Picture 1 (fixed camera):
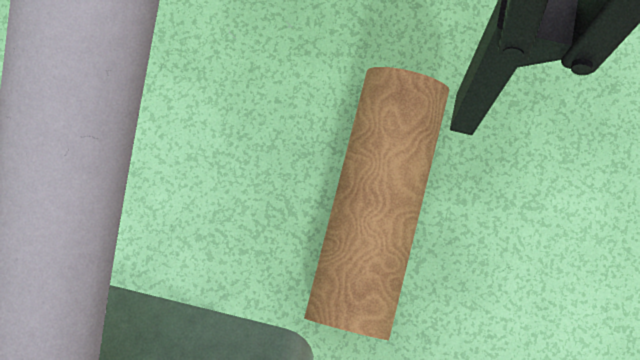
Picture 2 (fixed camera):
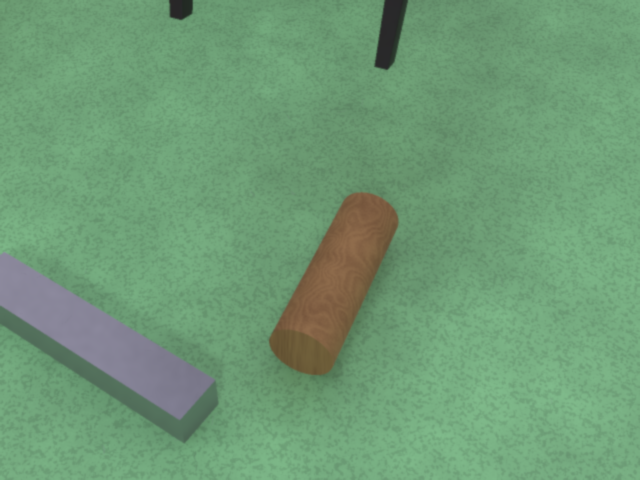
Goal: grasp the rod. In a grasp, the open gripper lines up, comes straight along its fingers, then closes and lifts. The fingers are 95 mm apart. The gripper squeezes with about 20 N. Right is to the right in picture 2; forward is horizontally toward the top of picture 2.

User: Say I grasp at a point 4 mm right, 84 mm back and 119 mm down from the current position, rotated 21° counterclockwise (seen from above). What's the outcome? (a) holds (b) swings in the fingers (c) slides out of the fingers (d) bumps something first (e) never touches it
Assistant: e
